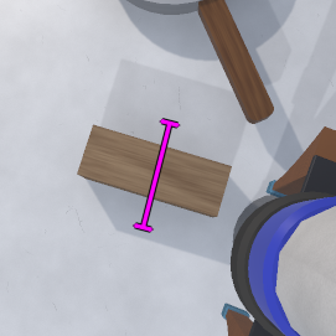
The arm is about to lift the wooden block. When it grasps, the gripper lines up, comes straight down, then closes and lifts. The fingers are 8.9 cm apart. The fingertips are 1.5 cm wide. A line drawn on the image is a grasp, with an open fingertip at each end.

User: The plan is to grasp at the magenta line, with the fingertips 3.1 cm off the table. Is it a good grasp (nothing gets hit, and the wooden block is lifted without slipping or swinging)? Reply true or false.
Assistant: true
